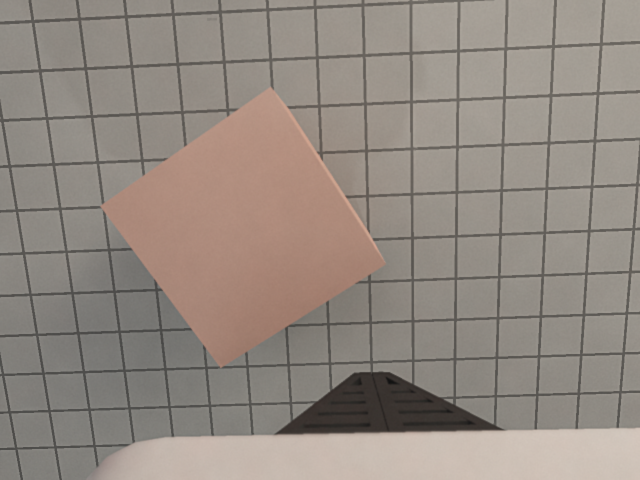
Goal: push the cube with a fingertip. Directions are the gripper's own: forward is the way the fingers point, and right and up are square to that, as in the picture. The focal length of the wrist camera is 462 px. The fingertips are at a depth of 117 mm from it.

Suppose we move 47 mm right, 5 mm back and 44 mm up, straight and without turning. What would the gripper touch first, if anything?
Nothing

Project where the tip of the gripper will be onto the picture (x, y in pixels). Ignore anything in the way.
(584, 223)
